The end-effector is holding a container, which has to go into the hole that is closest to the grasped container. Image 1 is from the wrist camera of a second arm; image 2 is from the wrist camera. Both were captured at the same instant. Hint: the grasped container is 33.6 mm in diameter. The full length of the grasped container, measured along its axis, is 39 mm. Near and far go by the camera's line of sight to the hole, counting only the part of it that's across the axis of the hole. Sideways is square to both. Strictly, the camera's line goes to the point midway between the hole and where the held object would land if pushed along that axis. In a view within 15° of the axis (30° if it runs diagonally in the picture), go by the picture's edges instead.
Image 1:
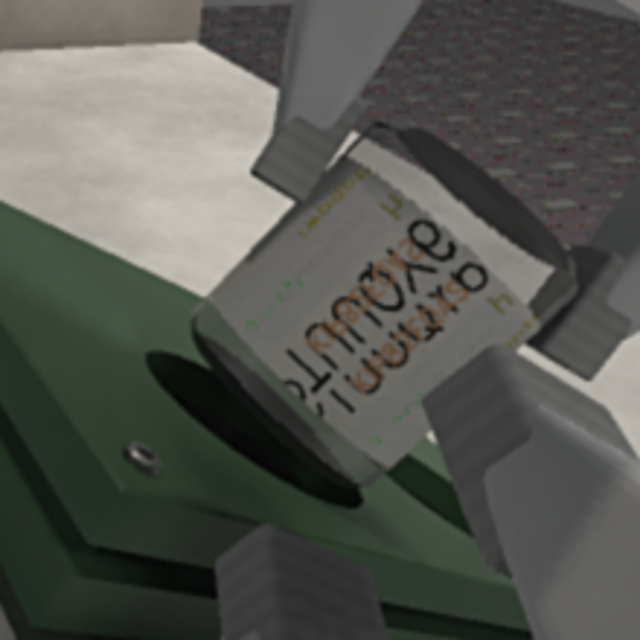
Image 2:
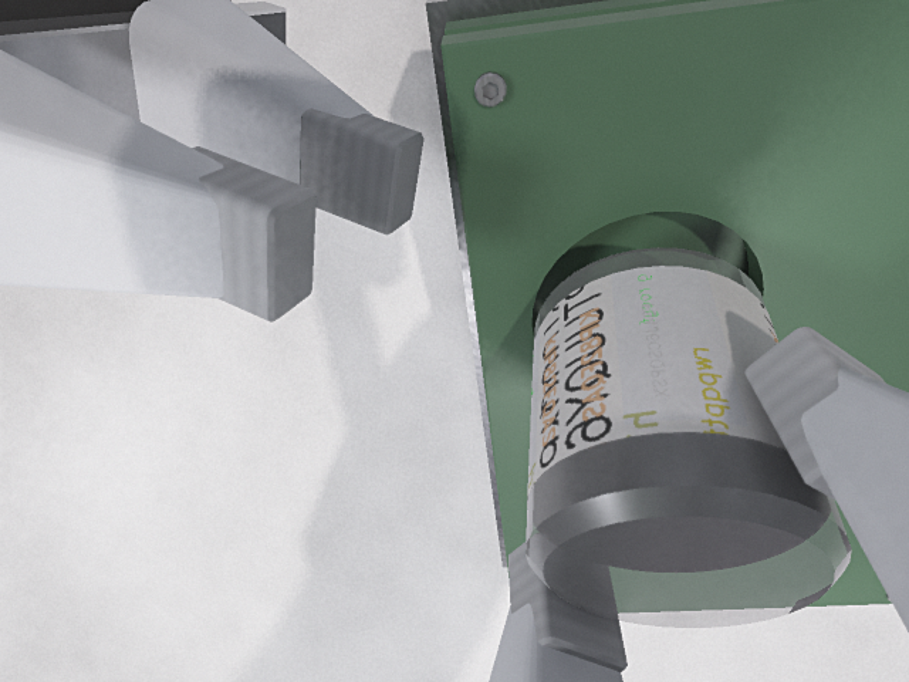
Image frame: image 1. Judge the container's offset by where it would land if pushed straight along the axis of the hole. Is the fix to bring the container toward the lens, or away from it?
Away from the lens, 1.1 mm.
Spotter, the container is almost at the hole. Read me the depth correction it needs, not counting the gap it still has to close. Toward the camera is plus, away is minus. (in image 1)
-1.1 mm
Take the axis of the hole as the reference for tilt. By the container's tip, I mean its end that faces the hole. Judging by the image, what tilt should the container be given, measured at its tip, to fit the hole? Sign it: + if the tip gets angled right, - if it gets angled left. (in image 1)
10°
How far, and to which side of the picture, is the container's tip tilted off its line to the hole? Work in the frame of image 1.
10° to the left
